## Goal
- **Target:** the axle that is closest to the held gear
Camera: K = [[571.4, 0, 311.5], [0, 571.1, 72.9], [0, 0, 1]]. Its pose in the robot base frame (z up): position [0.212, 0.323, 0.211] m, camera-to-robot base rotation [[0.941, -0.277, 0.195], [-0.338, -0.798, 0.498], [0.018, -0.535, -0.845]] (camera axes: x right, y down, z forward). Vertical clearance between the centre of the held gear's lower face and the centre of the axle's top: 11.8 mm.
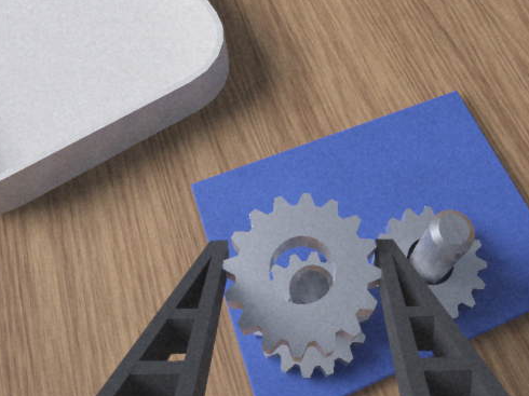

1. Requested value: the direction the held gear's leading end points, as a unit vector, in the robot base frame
[-0.02, 0.00, -1.00]
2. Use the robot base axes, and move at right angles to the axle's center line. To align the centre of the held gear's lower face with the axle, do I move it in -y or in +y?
-y
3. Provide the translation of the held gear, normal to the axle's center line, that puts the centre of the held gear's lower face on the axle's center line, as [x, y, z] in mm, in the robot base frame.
[2.9, -0.8, 0.0]
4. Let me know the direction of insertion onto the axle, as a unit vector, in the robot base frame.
[0.00, 0.00, -1.00]
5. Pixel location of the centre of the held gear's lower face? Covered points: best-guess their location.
(301, 278)
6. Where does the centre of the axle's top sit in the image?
(312, 287)
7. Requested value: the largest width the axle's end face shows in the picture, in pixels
34
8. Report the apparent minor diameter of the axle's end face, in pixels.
32
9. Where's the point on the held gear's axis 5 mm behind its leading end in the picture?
(302, 273)
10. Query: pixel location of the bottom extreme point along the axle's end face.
(312, 304)
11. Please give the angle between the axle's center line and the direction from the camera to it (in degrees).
12
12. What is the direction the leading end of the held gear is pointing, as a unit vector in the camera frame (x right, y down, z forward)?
[-0.04, 0.54, 0.84]
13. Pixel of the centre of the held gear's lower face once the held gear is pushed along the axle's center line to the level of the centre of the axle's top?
(301, 288)
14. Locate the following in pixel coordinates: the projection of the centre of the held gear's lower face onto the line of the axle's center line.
(313, 277)
